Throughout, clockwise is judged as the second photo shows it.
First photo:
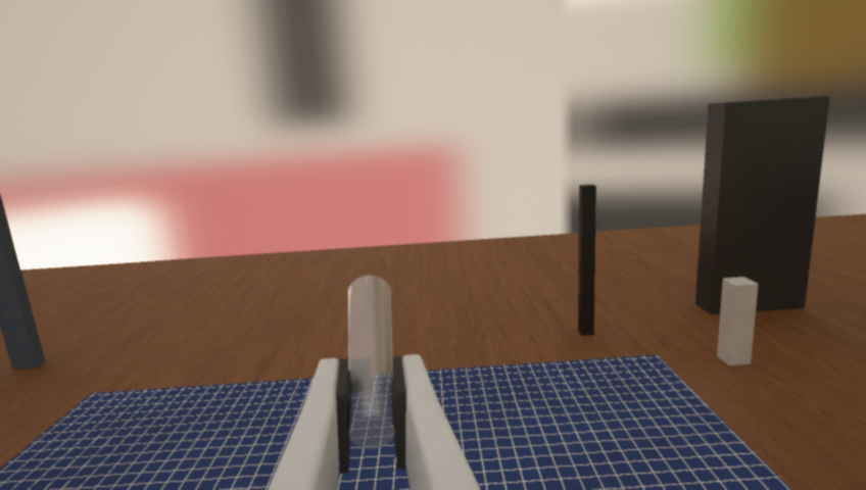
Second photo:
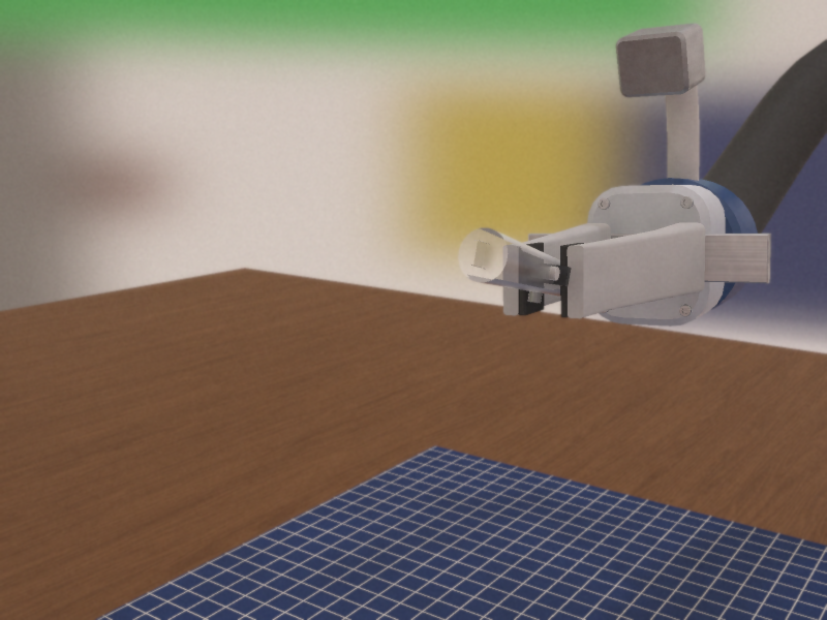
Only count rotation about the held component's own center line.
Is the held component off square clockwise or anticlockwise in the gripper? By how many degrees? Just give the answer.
Clockwise, 6 degrees
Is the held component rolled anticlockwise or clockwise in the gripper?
Clockwise
